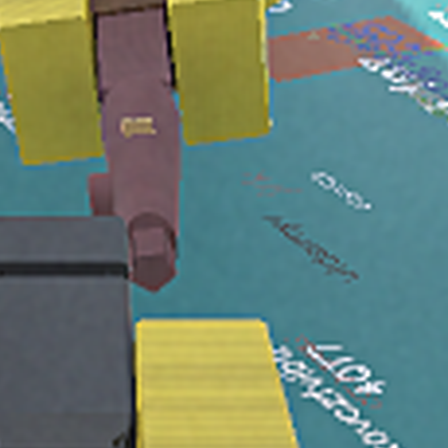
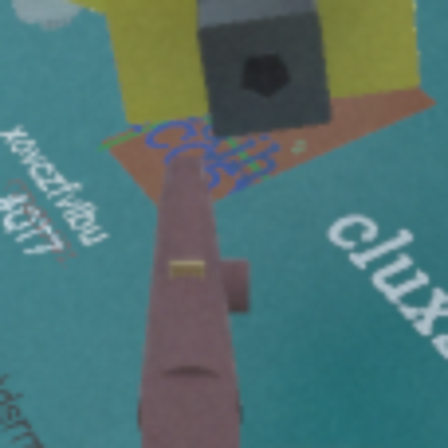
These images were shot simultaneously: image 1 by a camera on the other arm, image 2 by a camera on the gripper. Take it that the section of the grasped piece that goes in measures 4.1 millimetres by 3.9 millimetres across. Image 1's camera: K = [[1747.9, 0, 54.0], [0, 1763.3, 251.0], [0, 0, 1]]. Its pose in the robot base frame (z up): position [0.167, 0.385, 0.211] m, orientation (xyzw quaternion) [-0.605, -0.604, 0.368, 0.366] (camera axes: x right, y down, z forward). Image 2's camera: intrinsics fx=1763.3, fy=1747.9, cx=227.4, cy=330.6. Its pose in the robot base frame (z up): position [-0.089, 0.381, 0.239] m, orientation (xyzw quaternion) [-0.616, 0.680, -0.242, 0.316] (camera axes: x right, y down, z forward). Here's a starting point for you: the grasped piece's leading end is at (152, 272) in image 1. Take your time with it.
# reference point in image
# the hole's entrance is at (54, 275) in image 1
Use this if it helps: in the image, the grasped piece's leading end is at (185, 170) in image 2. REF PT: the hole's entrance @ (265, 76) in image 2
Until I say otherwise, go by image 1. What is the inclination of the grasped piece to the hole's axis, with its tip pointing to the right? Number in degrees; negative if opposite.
0
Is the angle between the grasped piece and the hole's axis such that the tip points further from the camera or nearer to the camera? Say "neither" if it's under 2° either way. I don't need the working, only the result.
Nearer
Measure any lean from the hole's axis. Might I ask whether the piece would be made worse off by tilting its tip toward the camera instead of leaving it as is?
Yes
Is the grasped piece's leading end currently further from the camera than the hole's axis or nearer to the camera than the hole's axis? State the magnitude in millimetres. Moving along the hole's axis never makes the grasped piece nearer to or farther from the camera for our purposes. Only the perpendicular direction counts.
Further, 5.3 mm
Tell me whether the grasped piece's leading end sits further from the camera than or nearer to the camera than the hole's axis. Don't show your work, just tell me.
Further
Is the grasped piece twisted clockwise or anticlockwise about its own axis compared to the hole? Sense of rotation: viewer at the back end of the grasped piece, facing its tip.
Clockwise
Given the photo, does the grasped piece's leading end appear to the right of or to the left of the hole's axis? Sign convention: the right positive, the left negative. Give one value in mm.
8.0
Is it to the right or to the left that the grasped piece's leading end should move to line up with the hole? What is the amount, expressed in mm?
Left, 8.0 mm
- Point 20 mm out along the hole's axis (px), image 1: (54, 135)
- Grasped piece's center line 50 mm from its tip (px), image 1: (135, 59)
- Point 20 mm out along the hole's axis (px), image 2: (274, 180)
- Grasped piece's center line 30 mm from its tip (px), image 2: (189, 408)
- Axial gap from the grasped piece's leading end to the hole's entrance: 6.8 mm
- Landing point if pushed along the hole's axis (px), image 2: (185, 135)
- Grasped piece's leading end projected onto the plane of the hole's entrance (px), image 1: (155, 324)
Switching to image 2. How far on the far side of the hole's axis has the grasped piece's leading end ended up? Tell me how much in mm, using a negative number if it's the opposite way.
5.8
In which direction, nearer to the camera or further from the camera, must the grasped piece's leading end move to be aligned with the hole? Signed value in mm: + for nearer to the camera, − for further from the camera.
5.8
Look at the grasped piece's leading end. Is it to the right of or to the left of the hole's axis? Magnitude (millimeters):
Left, 7.6 mm
